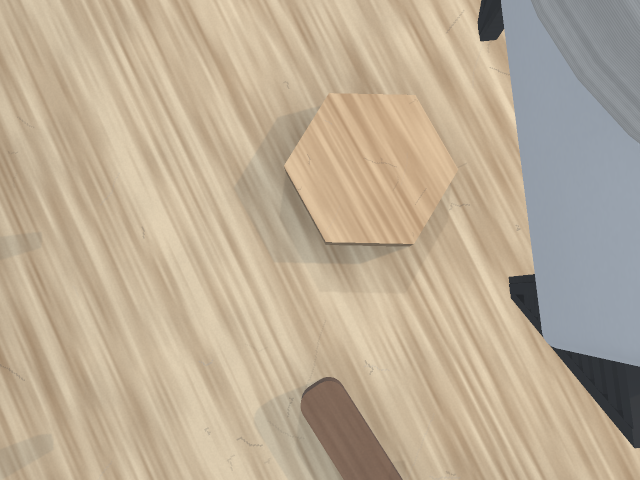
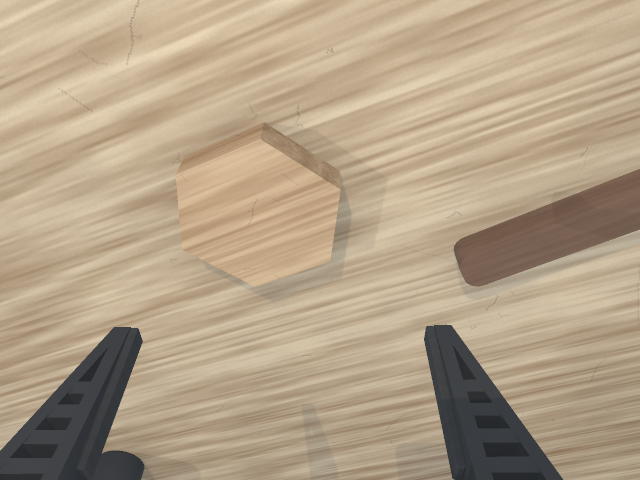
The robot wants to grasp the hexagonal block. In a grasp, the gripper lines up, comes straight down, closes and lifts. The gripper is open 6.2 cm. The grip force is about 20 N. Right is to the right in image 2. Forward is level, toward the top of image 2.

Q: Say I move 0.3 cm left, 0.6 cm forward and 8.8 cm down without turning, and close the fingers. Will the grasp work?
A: No.

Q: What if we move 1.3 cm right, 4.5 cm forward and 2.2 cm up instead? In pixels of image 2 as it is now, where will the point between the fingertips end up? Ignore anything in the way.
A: (353, 223)

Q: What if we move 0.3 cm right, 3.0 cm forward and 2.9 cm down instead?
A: (299, 148)

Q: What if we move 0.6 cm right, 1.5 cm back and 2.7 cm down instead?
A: (313, 296)

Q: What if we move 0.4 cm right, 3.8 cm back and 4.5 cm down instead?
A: (308, 307)

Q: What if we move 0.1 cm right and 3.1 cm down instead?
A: (293, 246)

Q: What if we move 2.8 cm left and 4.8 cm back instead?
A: (187, 451)

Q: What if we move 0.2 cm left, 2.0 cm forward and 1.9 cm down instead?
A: (277, 209)
